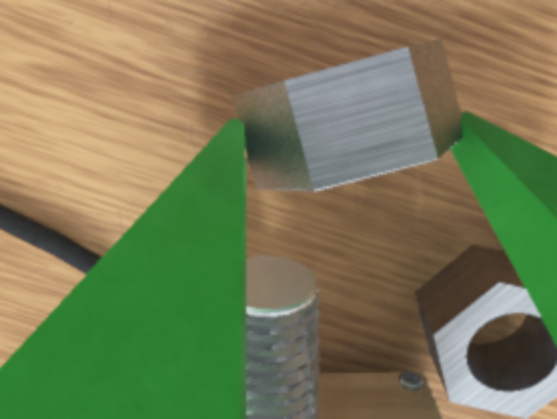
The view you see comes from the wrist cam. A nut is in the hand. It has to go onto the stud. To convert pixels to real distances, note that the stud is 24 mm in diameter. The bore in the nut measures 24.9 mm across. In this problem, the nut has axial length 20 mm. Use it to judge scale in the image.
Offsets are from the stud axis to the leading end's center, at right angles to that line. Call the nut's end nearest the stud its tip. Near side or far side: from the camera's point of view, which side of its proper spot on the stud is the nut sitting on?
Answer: Near side

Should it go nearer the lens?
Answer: No

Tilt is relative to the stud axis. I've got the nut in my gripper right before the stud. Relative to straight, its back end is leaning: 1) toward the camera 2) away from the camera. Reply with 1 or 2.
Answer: 2

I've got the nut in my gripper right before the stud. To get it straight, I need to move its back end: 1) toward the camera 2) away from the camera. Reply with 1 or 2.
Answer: 1

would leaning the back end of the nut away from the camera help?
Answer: no

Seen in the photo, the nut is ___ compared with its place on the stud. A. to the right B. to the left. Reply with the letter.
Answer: A

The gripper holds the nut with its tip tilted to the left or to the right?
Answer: The tip is tilted to the right.

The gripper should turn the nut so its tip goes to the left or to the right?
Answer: So the tip goes to the left.
